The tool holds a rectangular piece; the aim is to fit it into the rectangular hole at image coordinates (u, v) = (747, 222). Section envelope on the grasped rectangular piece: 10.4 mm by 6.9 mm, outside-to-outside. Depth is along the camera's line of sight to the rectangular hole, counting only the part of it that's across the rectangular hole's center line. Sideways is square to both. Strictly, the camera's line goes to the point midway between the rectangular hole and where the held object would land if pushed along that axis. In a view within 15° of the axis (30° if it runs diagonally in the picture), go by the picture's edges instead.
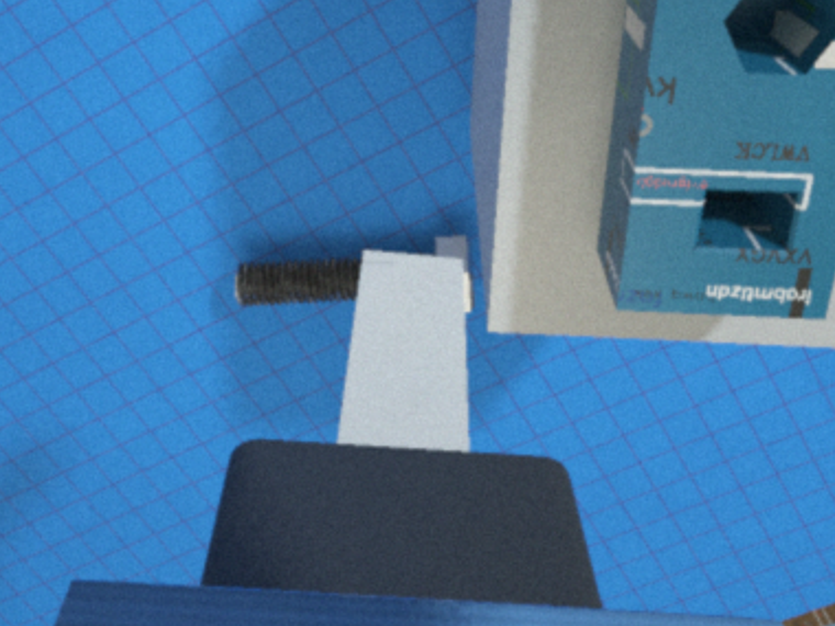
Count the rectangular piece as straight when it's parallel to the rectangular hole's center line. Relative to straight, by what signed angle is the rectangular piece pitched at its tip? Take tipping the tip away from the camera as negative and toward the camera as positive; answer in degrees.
+4°

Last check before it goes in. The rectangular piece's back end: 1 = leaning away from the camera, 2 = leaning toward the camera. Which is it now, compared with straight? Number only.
1

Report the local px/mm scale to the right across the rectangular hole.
8.0

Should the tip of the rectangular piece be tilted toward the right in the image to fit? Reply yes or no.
no

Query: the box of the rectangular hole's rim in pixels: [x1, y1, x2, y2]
[697, 191, 799, 252]

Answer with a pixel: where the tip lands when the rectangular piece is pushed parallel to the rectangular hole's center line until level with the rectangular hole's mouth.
(415, 185)

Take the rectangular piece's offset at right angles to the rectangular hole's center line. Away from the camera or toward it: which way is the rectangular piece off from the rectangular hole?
toward

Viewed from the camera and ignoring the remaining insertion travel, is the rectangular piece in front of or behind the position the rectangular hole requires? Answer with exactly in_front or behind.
in_front

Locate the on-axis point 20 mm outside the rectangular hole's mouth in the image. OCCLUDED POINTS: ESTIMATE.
(803, 304)

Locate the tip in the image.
(410, 278)

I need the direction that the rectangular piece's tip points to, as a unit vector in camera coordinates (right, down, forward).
[0.05, -0.45, 0.89]

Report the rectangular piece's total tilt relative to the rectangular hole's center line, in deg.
5
